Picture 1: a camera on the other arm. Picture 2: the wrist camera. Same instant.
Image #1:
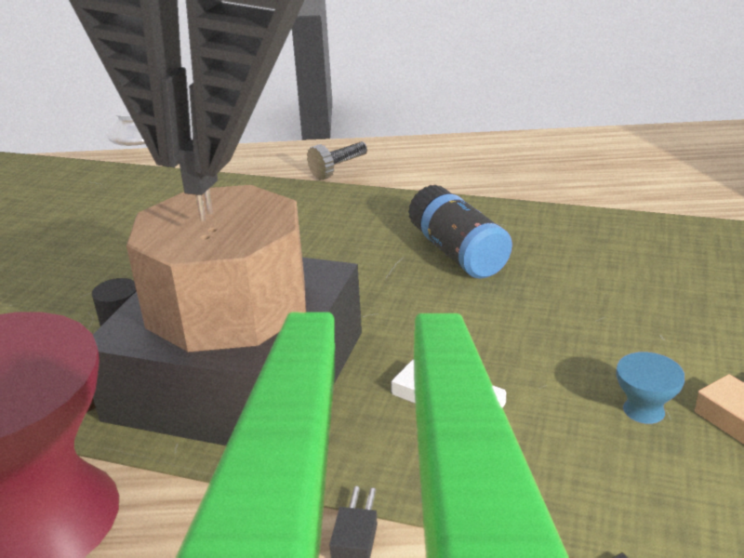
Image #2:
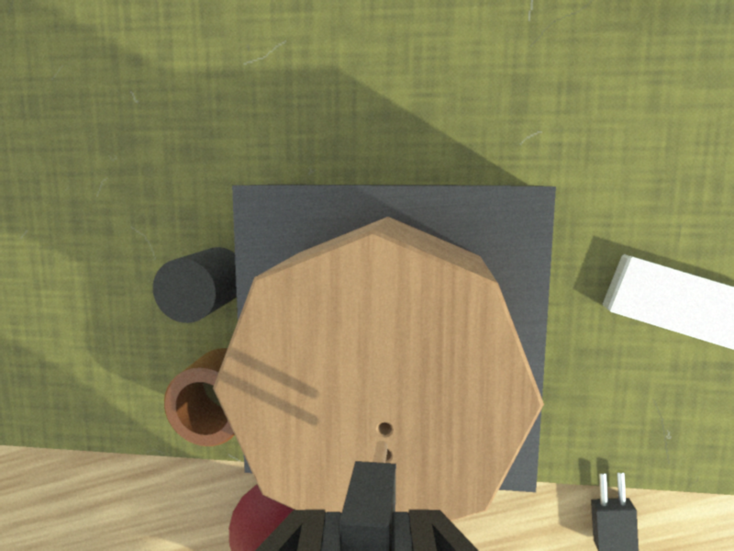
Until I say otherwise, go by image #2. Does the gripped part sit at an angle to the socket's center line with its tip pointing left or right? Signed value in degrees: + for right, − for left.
0
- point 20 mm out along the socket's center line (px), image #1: (199, 177)
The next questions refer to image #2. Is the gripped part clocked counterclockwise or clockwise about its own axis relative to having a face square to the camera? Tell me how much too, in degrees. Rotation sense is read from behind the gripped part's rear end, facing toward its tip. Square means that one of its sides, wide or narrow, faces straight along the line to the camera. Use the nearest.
counterclockwise, 8°
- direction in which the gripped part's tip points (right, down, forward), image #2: [0.12, -0.18, 0.98]
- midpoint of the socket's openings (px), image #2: (384, 442)
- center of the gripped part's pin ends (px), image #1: (206, 216)
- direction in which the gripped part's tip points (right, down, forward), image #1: [0.04, 0.85, 0.52]
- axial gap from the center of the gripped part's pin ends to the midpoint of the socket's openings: 6.2 mm
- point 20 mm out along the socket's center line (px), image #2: (372, 510)
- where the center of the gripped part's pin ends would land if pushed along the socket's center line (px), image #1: (209, 233)
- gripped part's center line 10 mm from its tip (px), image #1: (201, 188)
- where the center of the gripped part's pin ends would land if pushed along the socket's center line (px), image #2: (384, 442)
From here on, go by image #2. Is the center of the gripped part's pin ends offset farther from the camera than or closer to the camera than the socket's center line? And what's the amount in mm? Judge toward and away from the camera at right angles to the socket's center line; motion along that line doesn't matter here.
closer, 0.1 mm
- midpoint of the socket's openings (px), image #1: (209, 233)
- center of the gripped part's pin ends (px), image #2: (381, 460)
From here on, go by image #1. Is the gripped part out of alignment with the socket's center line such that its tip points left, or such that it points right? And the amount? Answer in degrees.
0°
